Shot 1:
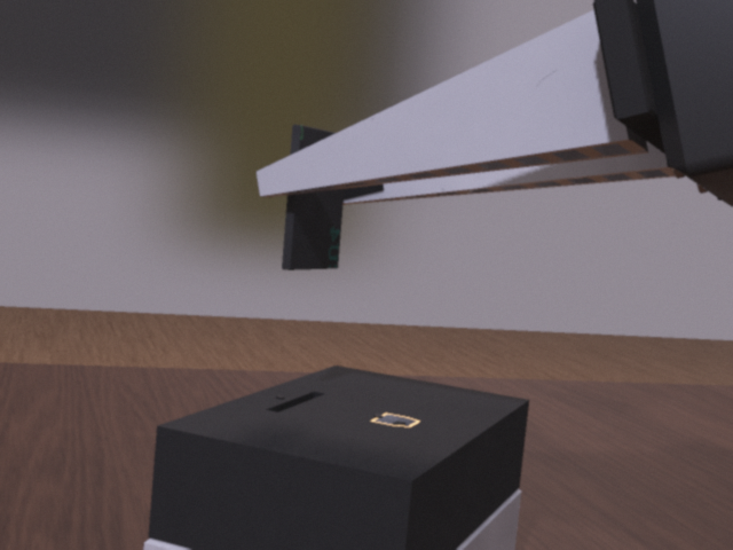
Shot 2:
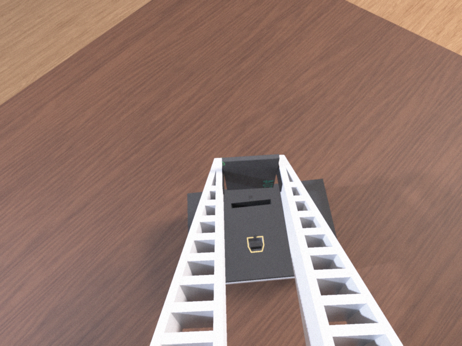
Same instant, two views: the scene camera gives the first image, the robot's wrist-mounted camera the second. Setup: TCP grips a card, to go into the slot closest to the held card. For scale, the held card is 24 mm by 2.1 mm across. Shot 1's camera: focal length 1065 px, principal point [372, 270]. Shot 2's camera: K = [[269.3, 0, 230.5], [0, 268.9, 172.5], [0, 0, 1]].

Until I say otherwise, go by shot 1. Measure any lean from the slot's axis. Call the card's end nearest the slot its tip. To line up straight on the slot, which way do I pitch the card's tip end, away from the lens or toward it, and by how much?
Away from the lens, 3°
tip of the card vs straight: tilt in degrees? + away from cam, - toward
-3°
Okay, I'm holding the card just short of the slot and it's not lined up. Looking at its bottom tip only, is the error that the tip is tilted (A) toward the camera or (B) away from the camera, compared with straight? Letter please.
A
